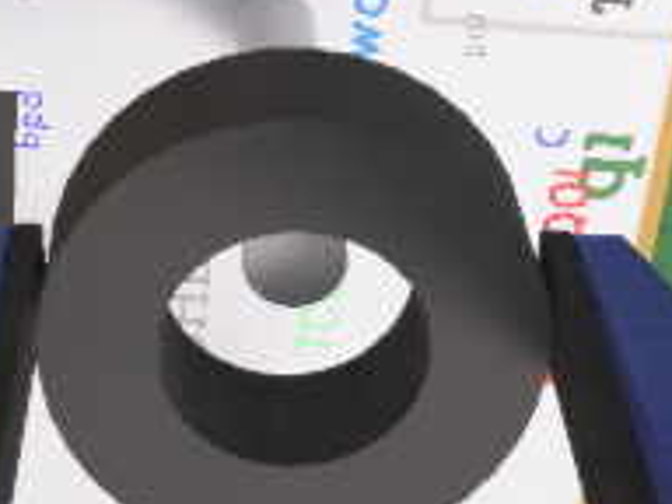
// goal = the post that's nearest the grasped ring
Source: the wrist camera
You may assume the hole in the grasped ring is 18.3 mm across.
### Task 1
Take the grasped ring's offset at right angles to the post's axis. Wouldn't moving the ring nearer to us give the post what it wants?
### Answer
No
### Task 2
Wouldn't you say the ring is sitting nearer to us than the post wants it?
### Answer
Yes
